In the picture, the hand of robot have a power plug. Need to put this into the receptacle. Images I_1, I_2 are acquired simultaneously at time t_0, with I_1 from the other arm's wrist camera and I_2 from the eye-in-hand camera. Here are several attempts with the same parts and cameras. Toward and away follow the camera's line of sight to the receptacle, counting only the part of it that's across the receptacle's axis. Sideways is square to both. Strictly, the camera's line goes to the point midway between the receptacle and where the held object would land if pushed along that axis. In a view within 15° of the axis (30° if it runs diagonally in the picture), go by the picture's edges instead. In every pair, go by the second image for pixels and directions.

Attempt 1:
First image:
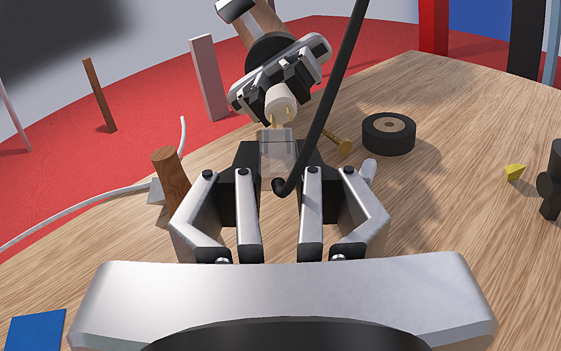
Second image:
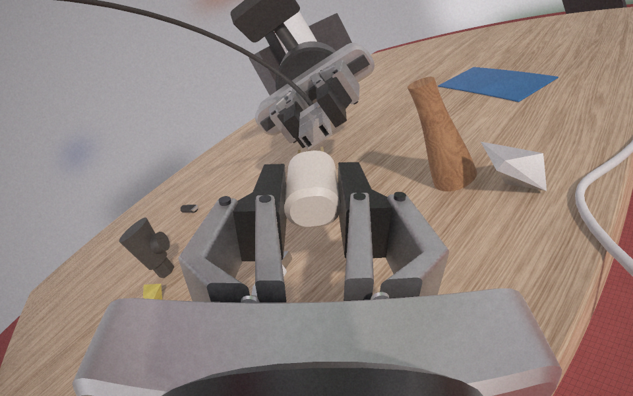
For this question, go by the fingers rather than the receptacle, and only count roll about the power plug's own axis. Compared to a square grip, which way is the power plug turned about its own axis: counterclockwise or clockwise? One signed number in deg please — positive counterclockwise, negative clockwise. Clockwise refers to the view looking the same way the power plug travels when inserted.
6.7

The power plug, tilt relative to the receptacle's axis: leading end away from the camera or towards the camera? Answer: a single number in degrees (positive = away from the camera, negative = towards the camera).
0.0

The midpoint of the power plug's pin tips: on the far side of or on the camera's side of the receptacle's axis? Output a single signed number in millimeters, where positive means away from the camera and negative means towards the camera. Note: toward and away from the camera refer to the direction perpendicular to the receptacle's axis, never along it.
1.8

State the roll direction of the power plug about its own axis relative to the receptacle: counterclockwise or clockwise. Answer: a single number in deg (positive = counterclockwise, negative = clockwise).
-26.4

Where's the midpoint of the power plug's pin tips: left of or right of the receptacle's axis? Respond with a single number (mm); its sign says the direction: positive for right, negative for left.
-2.8

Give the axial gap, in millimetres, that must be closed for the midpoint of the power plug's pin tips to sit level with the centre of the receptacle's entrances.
21.6 mm

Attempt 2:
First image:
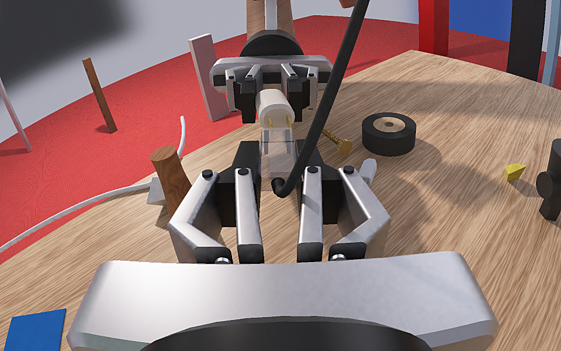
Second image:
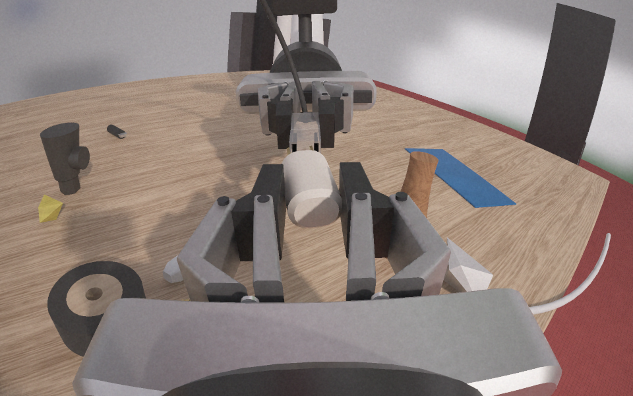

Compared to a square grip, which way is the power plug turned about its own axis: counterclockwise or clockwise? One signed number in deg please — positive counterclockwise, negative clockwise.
0.0

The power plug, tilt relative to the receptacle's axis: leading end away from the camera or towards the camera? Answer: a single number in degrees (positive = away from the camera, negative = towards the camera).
0.0

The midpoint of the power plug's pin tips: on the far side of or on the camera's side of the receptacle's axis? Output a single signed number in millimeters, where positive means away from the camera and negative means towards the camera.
-1.3

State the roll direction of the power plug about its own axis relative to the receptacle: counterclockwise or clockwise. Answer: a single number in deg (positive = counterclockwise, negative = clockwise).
0.0

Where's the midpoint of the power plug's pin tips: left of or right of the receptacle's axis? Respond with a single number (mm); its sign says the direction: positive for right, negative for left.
-3.3

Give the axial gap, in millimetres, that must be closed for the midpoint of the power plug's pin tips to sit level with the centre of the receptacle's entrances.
5.4 mm

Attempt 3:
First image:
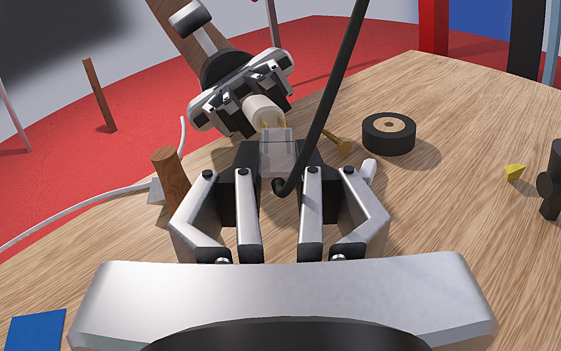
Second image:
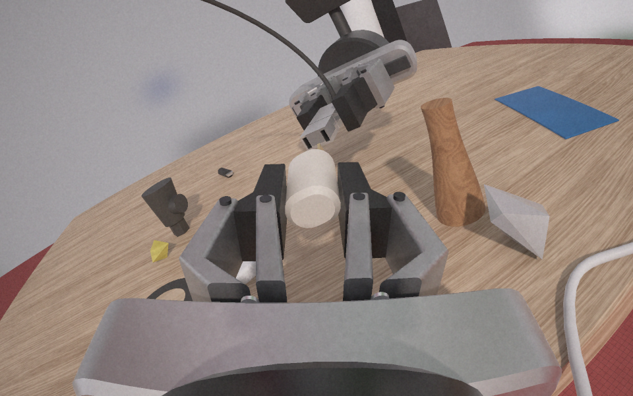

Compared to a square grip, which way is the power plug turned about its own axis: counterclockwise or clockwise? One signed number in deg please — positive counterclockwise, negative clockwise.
27.9

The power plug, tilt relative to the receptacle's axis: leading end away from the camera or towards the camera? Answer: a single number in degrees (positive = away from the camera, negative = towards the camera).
11.3

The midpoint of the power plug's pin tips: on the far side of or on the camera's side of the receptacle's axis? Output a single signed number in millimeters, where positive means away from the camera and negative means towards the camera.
0.8

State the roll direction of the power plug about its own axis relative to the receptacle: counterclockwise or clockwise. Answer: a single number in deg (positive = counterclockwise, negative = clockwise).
-0.9

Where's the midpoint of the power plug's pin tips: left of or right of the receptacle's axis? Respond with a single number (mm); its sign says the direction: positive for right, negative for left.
1.5

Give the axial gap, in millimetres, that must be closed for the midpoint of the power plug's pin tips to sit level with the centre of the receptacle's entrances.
14.5 mm

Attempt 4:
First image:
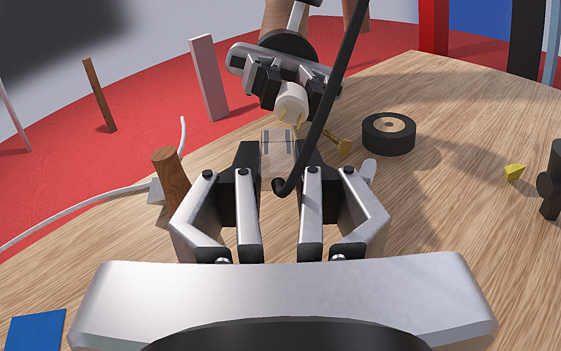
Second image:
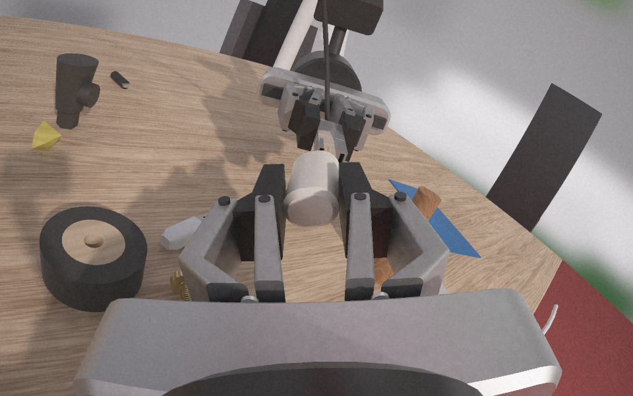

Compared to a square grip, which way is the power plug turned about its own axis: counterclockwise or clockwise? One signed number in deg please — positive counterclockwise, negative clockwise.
11.4

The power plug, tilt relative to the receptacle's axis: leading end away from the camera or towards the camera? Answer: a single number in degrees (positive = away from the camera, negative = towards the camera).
0.5

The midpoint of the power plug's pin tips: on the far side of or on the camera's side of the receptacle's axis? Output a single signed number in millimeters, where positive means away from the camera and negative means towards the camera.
-7.5

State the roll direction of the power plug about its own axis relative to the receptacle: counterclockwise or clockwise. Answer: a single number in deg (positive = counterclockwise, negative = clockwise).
29.1

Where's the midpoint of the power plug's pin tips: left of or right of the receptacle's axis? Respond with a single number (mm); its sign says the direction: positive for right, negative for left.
-6.9

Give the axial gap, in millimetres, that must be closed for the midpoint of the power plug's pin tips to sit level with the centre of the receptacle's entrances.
10.8 mm

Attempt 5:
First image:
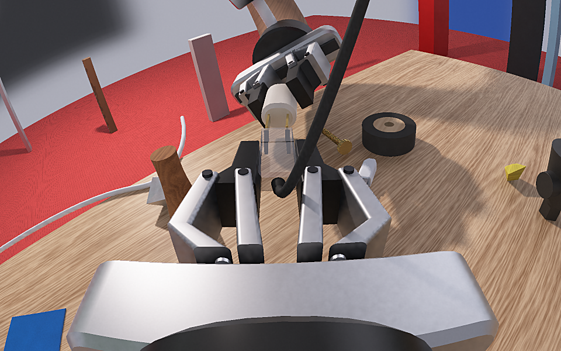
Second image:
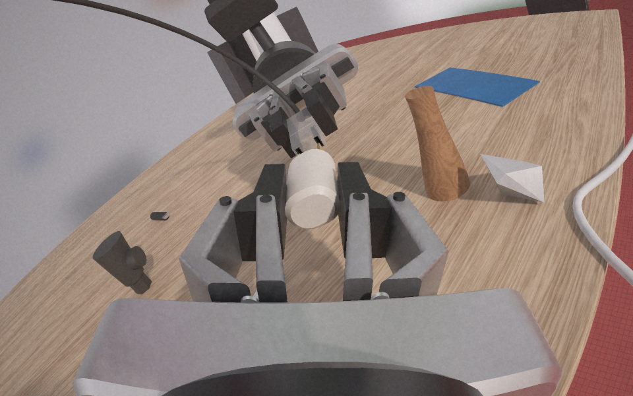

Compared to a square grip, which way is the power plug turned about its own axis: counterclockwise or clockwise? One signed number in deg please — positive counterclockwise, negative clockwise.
29.4

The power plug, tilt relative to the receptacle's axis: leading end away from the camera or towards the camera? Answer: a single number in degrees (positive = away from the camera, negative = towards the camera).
2.8

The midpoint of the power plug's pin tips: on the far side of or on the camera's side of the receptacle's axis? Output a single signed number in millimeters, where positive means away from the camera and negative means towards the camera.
-0.2

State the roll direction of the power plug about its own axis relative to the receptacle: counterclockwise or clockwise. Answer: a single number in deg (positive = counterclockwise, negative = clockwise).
-1.4

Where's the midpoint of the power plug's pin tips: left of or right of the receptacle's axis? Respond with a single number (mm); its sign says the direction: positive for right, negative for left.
0.1

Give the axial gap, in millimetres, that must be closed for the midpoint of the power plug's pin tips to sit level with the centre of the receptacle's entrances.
7.6 mm
